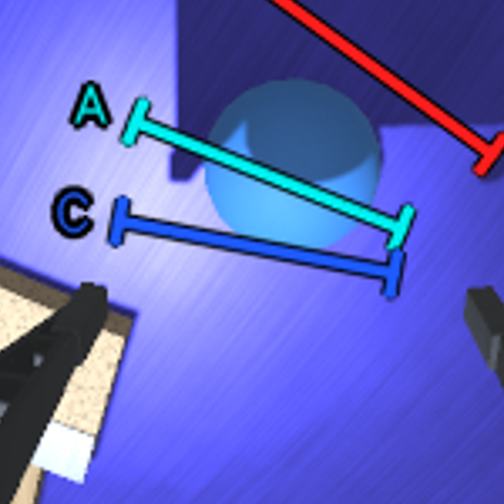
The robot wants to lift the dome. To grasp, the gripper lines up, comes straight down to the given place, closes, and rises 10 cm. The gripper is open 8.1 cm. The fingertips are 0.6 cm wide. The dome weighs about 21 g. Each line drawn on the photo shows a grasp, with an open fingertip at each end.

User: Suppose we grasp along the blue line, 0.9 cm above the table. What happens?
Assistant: A finger catches its edge, and pushes it aside.
